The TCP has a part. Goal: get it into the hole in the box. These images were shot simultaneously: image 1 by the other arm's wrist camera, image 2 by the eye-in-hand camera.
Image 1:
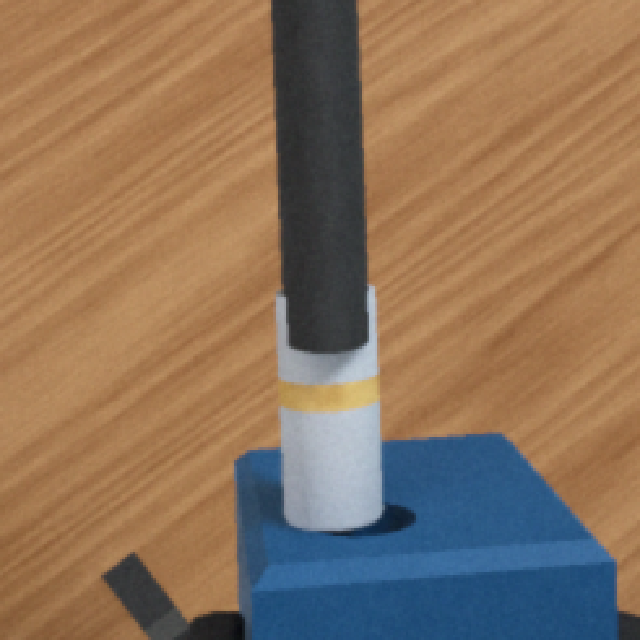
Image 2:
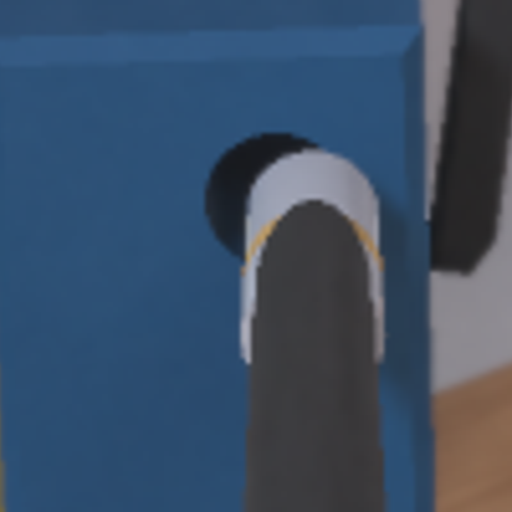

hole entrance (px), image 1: [362, 519]
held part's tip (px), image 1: [334, 516]
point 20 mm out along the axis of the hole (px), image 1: [352, 202]
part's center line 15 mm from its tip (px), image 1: [324, 279]
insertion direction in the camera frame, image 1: [0.03, 1.00, 0.03]
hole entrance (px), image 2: [276, 200]
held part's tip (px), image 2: [312, 210]
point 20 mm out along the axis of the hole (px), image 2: [267, 384]
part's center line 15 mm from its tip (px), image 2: [313, 344]
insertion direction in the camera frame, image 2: [-0.01, -0.18, 0.98]
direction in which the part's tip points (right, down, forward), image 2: [-0.02, -0.18, 0.98]
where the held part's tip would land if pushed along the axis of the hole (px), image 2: [312, 209]
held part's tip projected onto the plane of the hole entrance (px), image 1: [334, 518]
